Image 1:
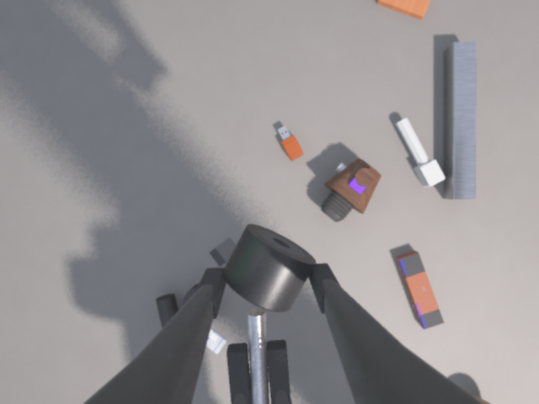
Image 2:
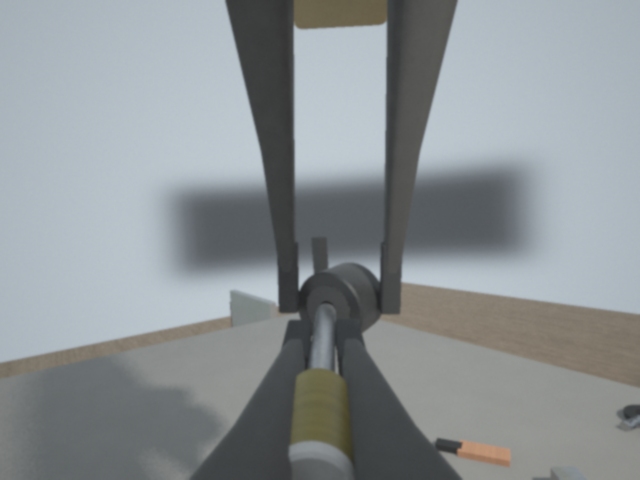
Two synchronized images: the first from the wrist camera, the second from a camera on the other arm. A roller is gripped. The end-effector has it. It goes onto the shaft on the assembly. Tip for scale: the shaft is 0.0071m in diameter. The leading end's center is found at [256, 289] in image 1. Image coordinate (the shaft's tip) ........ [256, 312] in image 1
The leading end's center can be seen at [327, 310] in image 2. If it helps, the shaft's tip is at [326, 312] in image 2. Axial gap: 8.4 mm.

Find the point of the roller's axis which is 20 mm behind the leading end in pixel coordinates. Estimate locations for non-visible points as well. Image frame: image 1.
[280, 244]
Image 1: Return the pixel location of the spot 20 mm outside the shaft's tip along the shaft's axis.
[254, 261]
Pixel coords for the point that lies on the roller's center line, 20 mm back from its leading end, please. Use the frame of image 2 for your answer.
[351, 296]
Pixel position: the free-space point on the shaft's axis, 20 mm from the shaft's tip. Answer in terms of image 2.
[327, 297]
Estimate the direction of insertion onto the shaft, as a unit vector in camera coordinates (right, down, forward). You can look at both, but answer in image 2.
[-0.04, 0.14, -0.99]
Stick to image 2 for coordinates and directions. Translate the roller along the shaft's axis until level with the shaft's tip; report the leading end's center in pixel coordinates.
[326, 317]
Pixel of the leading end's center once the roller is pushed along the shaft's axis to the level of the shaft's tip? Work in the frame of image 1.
[257, 310]
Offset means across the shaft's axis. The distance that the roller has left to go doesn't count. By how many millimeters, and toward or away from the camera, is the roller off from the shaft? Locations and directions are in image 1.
1.7 mm away from the camera.
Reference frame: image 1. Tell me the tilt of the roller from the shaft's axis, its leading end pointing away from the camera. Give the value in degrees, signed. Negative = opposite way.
3
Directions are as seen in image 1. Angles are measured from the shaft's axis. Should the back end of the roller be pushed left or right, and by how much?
Left, 30°
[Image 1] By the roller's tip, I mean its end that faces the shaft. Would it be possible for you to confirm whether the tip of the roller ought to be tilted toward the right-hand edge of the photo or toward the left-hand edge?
It ought to be tilted toward the right-hand edge.
